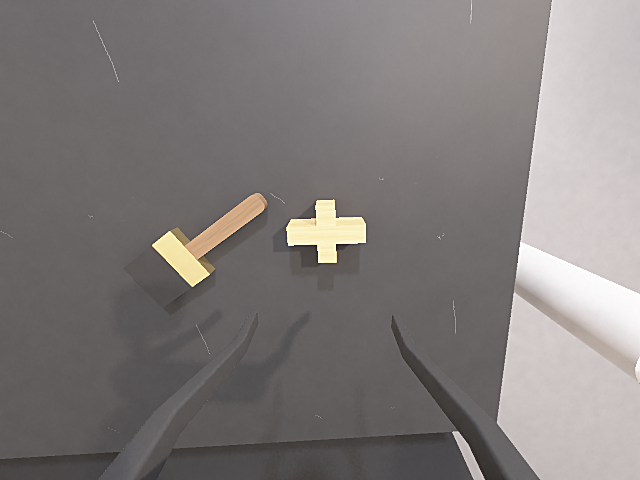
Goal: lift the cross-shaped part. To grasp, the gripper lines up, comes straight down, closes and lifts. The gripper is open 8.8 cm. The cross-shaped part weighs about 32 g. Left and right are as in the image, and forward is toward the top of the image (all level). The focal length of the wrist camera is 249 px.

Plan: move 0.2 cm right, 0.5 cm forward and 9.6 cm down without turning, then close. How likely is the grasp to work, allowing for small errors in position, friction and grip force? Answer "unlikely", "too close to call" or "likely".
too close to call

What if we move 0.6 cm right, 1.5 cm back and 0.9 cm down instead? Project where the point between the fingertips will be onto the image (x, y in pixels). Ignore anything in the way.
(333, 329)

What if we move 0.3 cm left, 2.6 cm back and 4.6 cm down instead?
(321, 312)

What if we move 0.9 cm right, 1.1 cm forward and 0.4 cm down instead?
(338, 301)

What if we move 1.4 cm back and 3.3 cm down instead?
(324, 309)

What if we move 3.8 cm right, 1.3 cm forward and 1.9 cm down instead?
(378, 288)

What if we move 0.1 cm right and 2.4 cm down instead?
(325, 299)

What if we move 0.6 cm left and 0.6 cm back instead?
(314, 326)

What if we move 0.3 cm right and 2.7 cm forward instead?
(329, 282)
